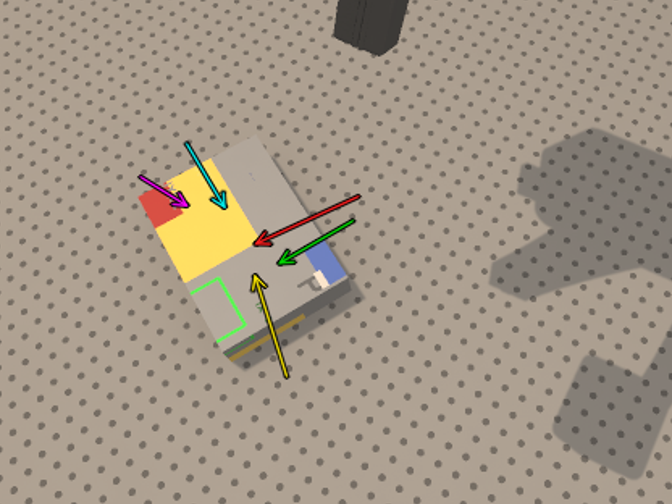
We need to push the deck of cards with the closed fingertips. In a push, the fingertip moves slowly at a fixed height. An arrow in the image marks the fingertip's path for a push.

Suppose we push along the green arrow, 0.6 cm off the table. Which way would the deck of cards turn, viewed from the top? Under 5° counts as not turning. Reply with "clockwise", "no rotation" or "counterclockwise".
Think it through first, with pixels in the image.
The push goes from [353, 220] to [279, 262].
In the image, it goes mostly left.
The center of mass is at [244, 243].
The push's line passes below the center of mass.
Pushing left, below the center of mass, turns it clockwise.
Answer: clockwise
